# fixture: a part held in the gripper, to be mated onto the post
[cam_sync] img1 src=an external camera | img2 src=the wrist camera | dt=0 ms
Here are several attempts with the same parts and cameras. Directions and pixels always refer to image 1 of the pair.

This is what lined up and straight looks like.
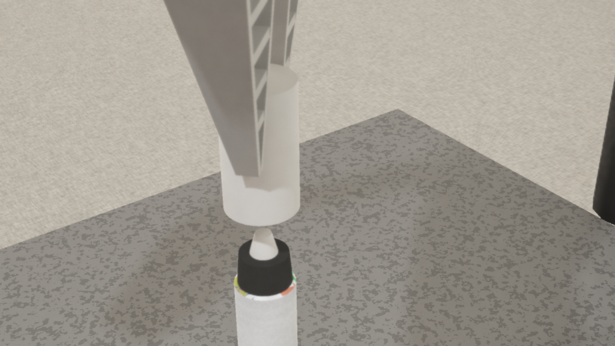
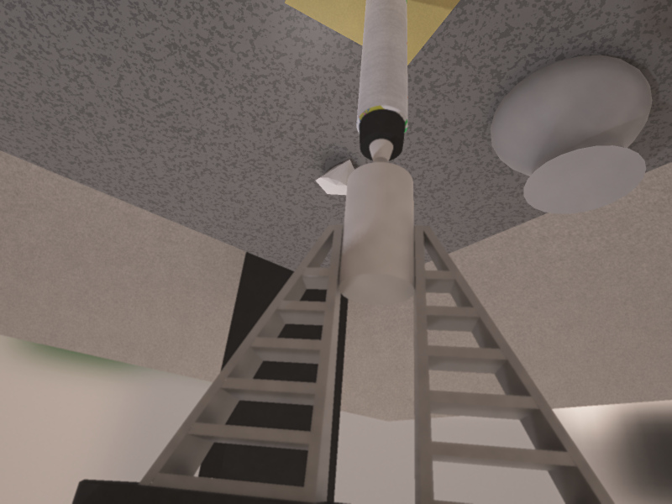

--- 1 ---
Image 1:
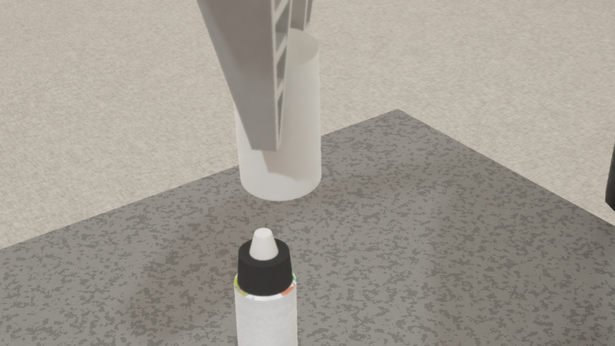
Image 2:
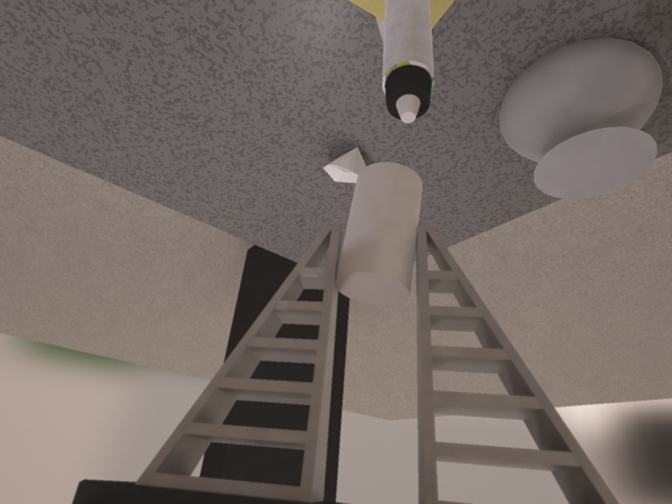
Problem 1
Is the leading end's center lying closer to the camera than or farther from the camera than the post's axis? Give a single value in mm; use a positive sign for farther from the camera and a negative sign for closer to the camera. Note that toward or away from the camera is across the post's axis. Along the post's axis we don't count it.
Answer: -6.1
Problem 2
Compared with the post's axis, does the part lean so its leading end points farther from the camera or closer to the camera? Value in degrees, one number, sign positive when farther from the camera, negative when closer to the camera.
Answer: 6
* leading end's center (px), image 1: (280, 176)
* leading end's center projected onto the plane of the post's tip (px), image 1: (283, 246)

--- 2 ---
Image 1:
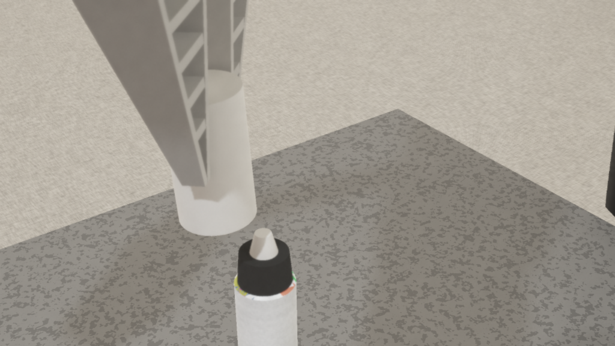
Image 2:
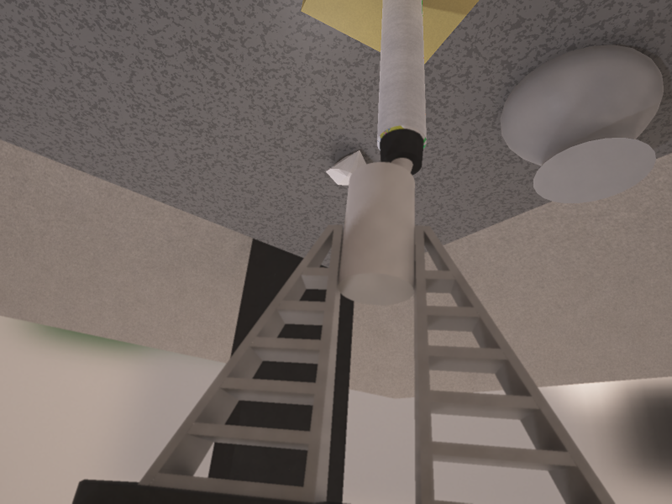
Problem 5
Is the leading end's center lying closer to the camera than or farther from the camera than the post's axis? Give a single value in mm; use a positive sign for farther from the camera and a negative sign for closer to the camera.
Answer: -3.0
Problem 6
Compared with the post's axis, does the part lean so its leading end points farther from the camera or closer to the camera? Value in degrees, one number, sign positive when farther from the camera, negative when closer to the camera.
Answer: 0
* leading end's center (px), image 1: (218, 214)
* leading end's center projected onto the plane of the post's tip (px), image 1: (220, 242)

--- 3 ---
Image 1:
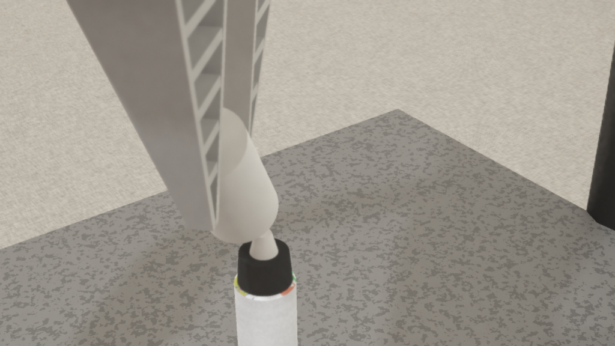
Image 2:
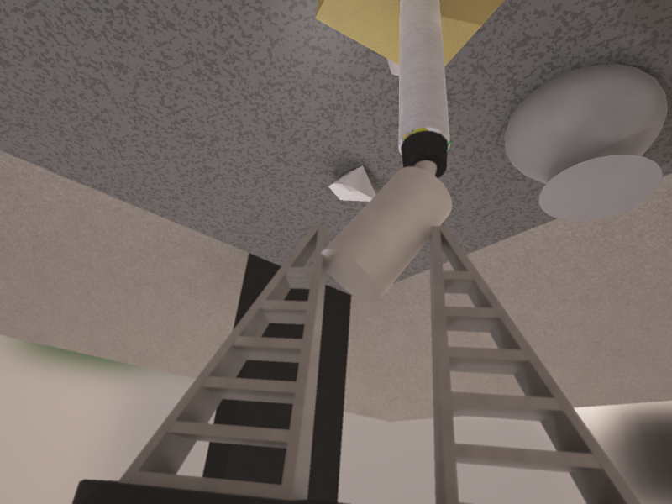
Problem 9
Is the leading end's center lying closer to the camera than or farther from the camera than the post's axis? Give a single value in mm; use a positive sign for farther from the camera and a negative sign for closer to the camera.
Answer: 0.0
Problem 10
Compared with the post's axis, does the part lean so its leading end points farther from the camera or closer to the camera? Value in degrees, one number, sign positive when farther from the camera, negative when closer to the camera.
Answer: 32
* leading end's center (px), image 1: (241, 208)
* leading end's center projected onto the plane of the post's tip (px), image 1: (242, 234)

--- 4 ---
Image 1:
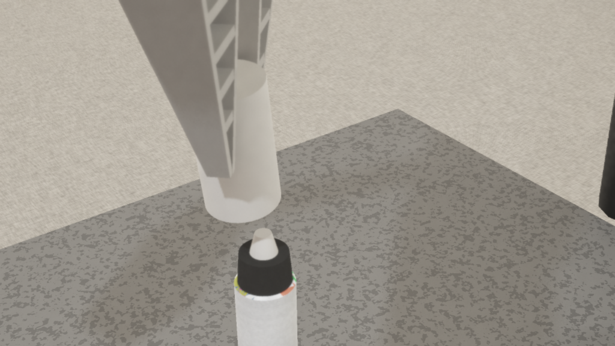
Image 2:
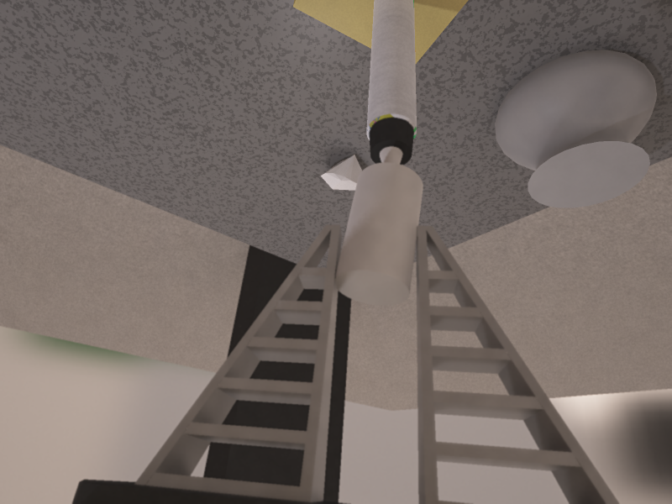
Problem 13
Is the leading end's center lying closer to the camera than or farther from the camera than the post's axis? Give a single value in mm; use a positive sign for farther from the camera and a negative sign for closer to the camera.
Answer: 1.0
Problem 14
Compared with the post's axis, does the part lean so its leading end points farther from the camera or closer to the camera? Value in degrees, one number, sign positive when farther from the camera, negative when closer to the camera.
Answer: 6
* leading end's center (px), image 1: (243, 199)
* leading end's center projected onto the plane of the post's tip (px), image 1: (244, 231)

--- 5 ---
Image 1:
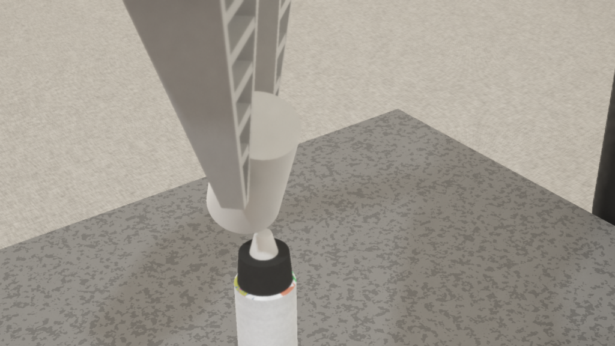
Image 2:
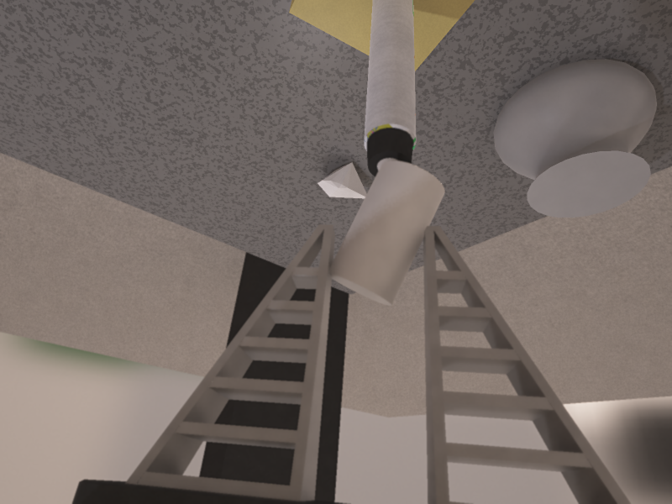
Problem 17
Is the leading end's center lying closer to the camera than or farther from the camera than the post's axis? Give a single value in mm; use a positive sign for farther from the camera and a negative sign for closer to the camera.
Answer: 7.6
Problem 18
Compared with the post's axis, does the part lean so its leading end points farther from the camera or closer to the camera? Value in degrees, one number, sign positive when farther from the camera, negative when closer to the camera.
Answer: 27
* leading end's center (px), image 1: (243, 202)
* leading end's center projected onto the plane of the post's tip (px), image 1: (244, 216)
